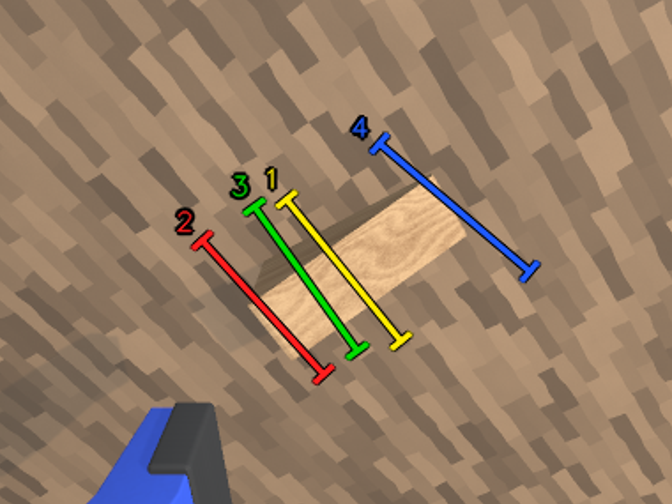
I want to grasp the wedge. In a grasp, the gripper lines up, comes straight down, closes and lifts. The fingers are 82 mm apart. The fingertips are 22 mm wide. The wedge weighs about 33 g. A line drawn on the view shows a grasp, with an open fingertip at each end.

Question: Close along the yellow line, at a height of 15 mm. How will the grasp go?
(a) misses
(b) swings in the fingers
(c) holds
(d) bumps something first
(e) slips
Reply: c
